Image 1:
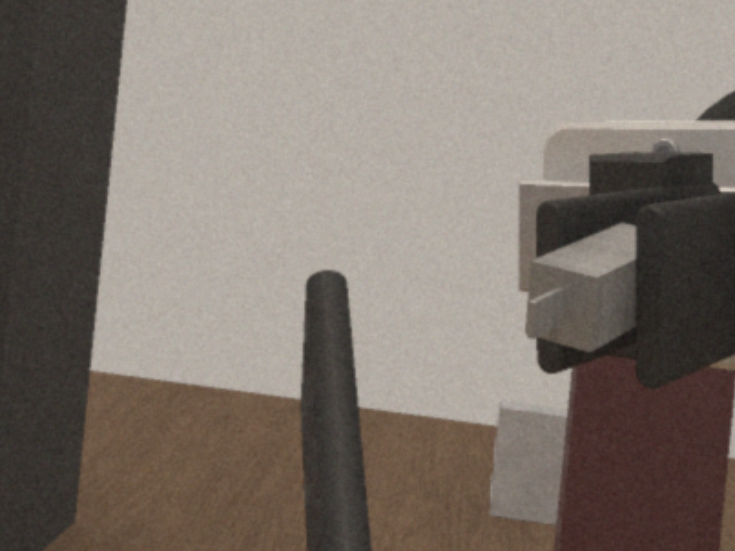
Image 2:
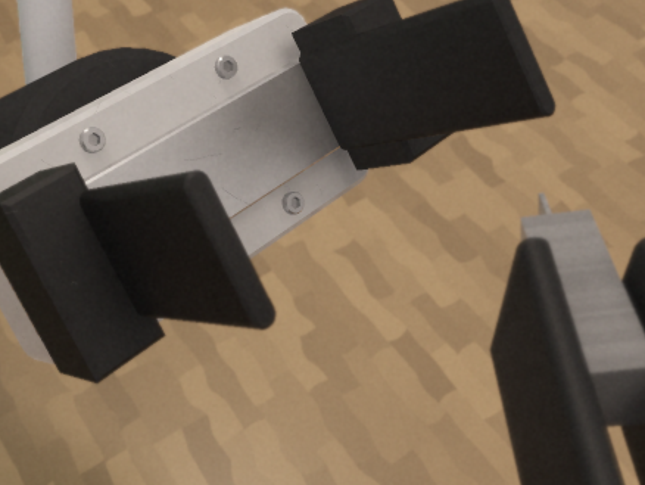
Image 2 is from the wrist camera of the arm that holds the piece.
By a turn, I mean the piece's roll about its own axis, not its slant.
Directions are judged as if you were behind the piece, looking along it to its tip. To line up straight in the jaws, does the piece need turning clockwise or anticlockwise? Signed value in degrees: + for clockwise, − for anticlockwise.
9

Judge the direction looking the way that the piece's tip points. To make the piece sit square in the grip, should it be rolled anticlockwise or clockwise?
clockwise
